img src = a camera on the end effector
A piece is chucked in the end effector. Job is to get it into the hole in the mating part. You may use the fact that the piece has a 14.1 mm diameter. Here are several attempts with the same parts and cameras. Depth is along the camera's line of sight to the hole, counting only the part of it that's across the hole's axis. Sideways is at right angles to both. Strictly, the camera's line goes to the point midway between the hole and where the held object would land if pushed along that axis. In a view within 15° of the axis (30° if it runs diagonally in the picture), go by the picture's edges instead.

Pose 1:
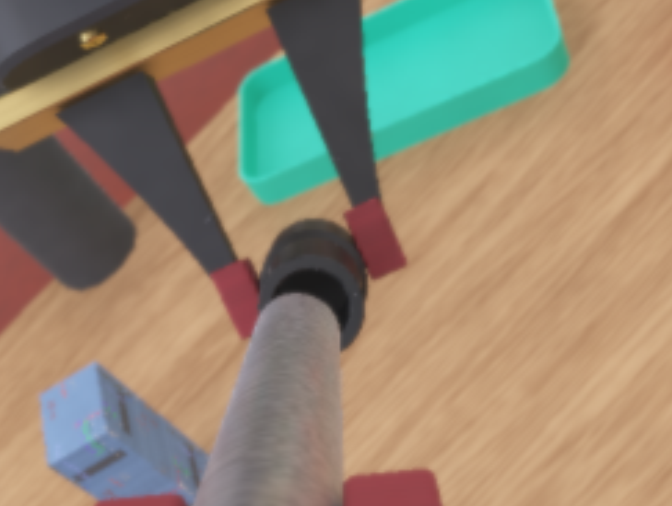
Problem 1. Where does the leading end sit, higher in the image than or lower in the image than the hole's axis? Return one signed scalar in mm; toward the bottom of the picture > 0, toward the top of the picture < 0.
0.1
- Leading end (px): x=297, y=335
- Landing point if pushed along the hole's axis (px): x=301, y=309
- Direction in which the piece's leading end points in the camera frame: [-0.05, -0.35, 0.94]

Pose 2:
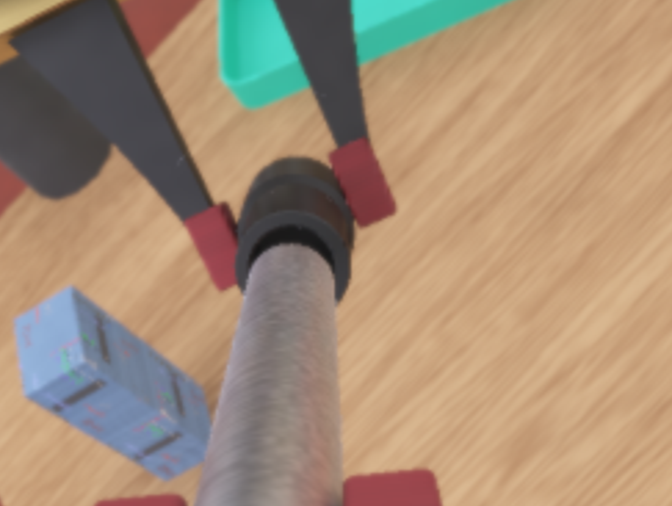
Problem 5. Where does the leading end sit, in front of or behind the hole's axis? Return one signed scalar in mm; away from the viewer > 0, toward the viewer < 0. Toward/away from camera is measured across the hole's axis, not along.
0.0
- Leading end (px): x=291, y=286
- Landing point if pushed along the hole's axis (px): x=293, y=269
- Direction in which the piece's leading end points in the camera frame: [-0.06, -0.45, 0.89]

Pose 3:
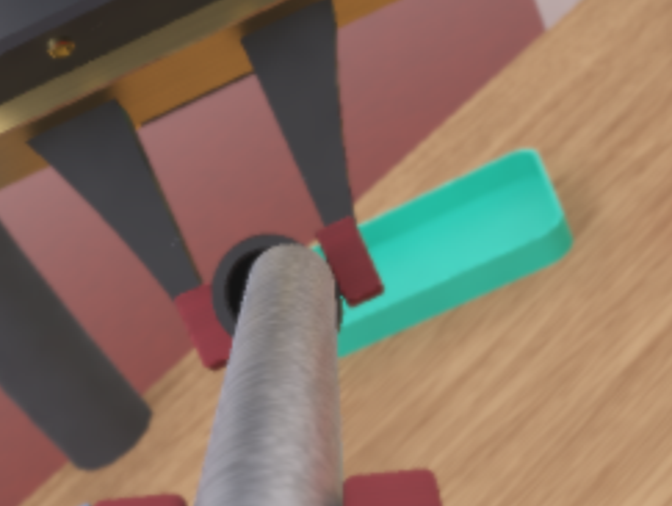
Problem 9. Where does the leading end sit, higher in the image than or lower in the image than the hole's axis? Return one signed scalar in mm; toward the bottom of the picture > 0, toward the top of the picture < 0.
-0.3
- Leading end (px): x=291, y=286
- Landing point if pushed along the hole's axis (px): x=295, y=291
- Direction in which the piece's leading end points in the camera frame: [-0.06, -0.45, 0.89]

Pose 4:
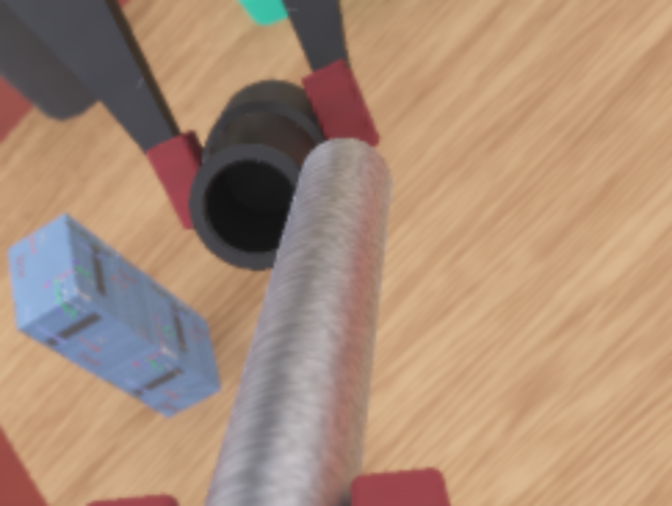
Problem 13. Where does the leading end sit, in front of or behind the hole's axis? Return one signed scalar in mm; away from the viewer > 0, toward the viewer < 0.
-7.7
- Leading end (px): x=346, y=183
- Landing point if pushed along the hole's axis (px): x=346, y=180
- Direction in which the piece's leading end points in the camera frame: [0.05, -0.64, 0.77]

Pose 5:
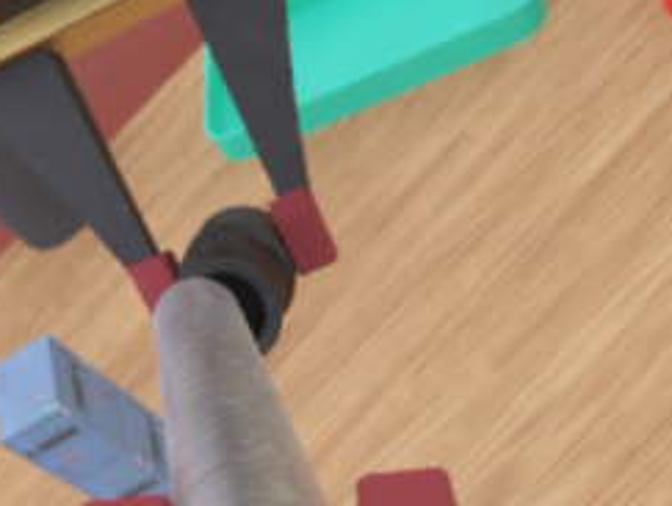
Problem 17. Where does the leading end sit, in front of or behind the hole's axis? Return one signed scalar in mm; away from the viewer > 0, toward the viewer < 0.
-0.7
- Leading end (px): x=198, y=320
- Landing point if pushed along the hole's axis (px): x=206, y=303
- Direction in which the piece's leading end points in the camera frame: [-0.24, -0.38, 0.89]
